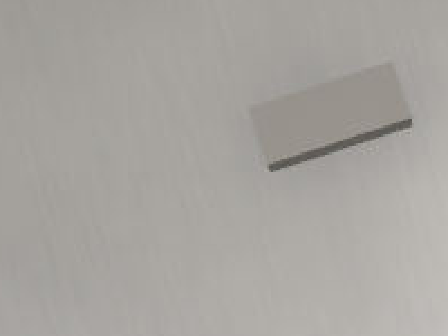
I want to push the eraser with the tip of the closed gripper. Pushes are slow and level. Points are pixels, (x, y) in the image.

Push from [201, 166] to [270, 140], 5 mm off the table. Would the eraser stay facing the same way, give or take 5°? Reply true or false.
true
